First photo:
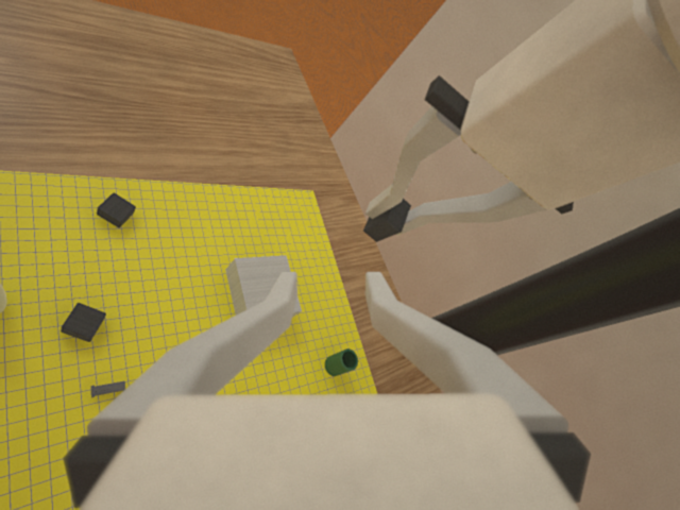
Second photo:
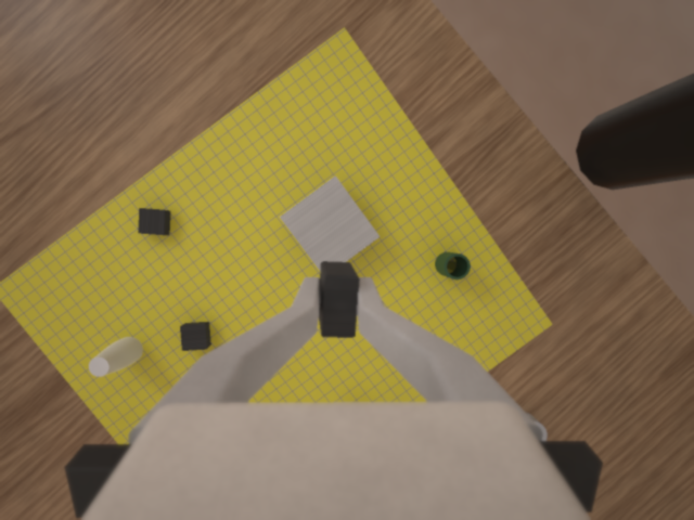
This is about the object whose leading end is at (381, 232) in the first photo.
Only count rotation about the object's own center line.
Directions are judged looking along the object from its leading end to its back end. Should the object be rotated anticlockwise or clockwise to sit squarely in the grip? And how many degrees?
anticlockwise, 6°
